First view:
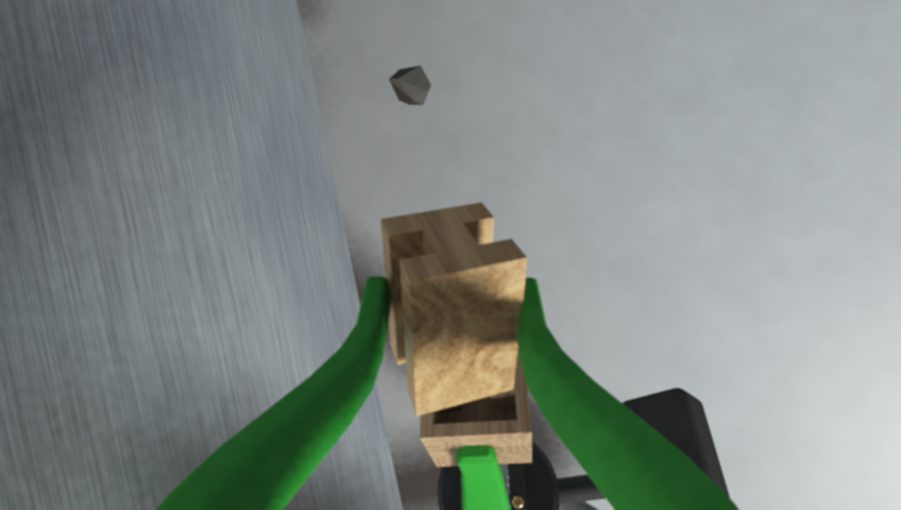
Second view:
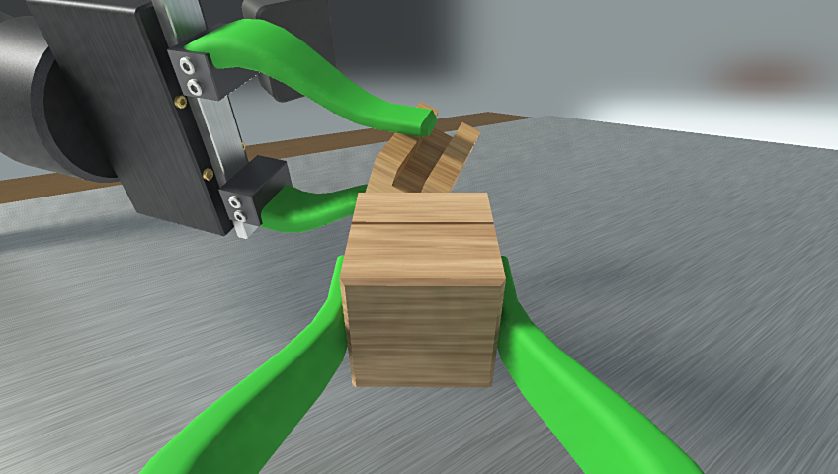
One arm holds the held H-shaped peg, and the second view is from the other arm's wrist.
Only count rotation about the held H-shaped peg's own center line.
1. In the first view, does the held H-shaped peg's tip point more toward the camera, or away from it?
Away
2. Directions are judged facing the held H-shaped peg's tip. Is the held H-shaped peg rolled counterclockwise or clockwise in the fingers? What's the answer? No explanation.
Clockwise
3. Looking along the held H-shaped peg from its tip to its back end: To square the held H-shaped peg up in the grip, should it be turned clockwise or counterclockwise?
Counterclockwise
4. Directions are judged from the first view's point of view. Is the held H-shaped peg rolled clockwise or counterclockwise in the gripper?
Counterclockwise
